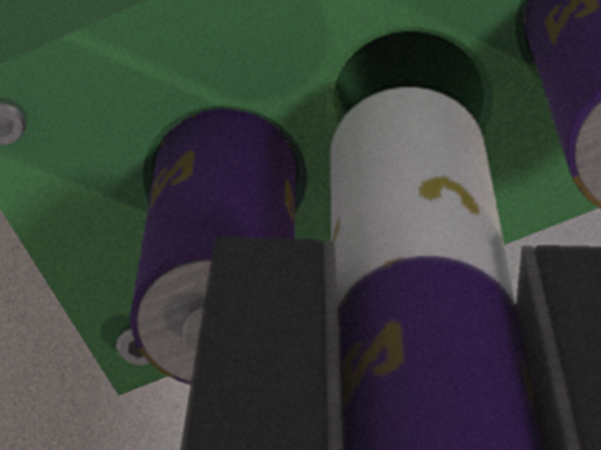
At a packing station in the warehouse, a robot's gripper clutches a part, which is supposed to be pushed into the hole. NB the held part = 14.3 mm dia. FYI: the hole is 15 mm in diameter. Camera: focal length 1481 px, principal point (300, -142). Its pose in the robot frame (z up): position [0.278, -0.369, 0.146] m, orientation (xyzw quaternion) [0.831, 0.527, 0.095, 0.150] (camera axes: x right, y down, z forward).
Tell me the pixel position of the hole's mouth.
(409, 102)
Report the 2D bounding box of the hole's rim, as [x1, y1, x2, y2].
[333, 34, 484, 167]
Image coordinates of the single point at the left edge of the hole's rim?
(334, 111)
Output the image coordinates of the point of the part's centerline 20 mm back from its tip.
(421, 287)
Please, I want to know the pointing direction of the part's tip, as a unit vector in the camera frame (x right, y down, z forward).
[0.01, -0.35, 0.94]
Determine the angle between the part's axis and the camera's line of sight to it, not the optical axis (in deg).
32
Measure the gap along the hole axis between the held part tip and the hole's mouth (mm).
9.5
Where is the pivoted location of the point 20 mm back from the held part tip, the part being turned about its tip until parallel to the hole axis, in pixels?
(424, 286)
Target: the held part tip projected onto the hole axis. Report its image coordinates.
(416, 153)
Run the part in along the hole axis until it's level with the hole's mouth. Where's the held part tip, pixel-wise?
(400, 102)
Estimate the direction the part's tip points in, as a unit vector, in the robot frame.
[0.00, 0.01, -1.00]
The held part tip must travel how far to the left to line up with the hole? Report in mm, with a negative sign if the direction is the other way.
-0.8
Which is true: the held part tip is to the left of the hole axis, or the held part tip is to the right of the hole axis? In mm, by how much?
0.8 mm left
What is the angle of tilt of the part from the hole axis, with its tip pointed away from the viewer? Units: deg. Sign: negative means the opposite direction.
0
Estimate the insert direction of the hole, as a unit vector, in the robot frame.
[0.00, 0.00, -1.00]
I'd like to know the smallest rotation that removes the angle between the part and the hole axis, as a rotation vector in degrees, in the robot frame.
[-1, 0, 0]
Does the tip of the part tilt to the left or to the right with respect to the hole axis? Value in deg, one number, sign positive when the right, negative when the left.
1
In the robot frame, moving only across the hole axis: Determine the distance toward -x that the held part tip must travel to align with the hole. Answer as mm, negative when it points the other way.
-0.4
